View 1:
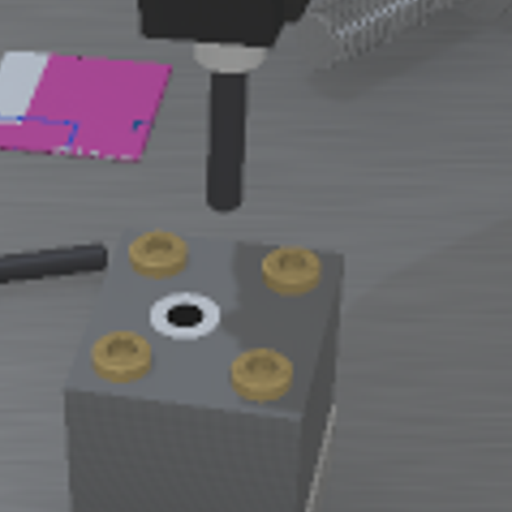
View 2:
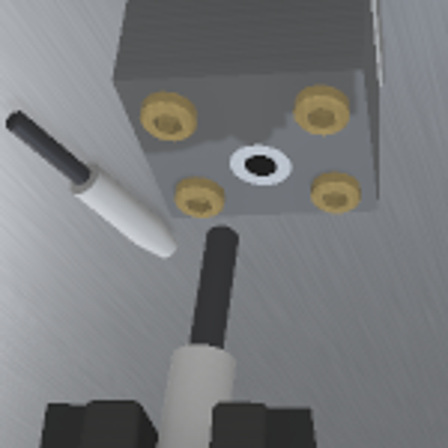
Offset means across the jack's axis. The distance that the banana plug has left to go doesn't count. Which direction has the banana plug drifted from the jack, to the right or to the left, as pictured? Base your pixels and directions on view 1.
It has drifted to the right.
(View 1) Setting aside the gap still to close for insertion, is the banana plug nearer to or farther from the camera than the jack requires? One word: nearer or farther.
farther
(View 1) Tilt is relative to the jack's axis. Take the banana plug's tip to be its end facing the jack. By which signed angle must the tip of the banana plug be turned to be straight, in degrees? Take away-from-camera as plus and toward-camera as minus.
+2°
